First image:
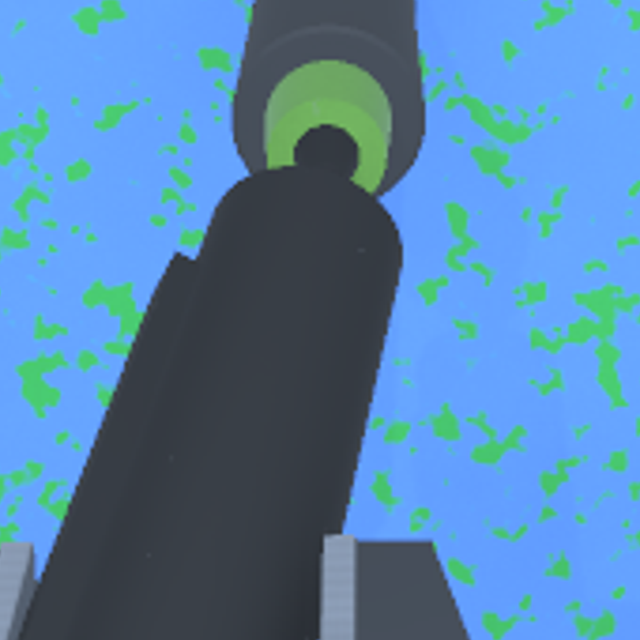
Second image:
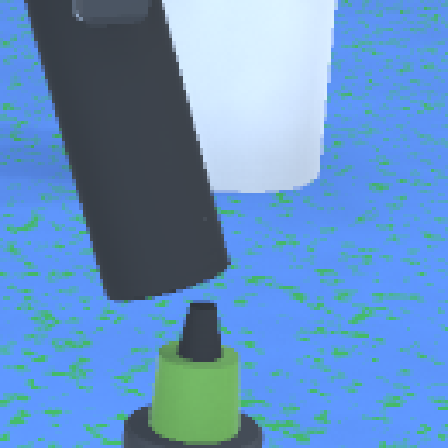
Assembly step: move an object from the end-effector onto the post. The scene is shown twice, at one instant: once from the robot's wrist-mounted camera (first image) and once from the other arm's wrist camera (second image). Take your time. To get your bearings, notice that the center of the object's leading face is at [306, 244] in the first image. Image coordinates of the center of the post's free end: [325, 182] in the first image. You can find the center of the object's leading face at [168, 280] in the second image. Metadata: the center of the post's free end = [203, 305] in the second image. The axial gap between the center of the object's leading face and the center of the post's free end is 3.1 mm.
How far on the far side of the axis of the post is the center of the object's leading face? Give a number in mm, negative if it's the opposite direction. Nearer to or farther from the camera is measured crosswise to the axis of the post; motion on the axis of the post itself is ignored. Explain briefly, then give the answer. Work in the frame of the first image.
The first image: leading end at [306, 244], post at [325, 182]
The second image: leading end at [168, 280], post at [203, 305]
Let g be the gap along the axis, d the offset away from the first image's camera, and s the offset to the right in the first image
s ≈ -1.4 mm
In the first image it looks 5.7 mm out along the axis: 0.34 g + 0.94 d + 0.01 s = 5.7
In the second image it looks 3.1 mm out along the axis: 0.95 g - 0.05 d - 0.32 s = 3.1
Solving: g = 3.1 mm, d = 5.0 mm
Answer: +5.0
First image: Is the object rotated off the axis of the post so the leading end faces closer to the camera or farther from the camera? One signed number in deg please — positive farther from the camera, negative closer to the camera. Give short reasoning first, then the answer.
If it were straight, the object would be seen about 22° from end-on
It's seen about 40° from end-on
Its rear end leans 40 - 22 = 18° farther from the camera, so its leading end points closer to the camera
Answer: -18
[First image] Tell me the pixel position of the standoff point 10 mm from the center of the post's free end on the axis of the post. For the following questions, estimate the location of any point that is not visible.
[323, 221]
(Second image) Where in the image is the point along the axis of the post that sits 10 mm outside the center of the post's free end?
[208, 237]
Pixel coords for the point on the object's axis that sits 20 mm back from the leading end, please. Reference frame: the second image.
[131, 144]
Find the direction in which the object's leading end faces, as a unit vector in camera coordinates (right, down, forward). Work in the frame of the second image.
[0.26, 0.94, 0.20]
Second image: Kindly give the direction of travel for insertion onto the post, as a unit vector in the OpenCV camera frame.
[-0.05, 0.94, 0.33]
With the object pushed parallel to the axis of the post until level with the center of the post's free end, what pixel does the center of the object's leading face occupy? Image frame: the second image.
[166, 301]
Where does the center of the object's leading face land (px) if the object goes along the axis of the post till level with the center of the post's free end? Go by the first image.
[307, 231]
